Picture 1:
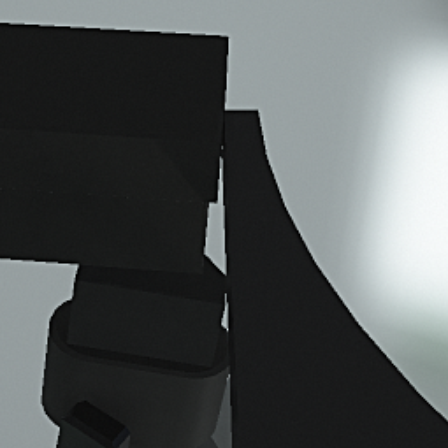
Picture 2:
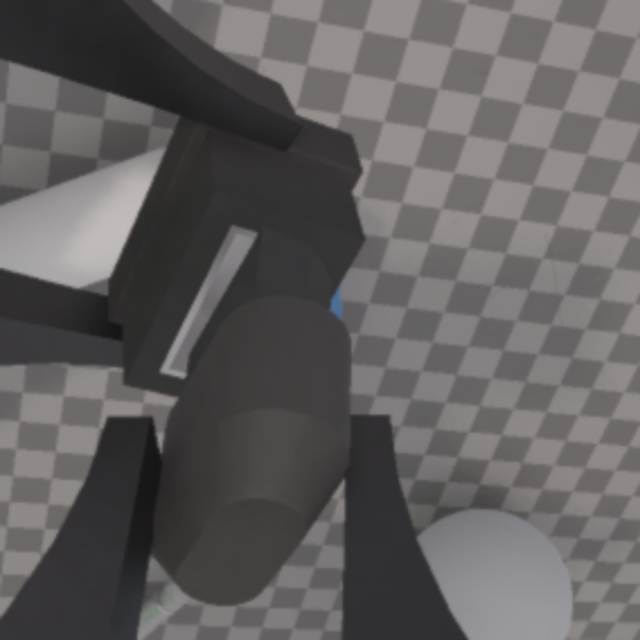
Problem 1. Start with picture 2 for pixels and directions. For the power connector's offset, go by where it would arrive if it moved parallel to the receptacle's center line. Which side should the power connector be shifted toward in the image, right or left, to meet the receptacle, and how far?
Left, 2.8 mm
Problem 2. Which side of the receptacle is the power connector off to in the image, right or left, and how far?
Right, 2.8 mm
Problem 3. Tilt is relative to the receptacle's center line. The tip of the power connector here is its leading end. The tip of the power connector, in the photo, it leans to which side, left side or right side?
right
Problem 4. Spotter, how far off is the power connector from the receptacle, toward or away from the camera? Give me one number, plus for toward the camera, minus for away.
+7.7 mm
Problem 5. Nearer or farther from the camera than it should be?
nearer
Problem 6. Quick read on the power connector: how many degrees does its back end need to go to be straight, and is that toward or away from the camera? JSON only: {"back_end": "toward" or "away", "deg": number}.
{"back_end": "toward", "deg": 2.8}
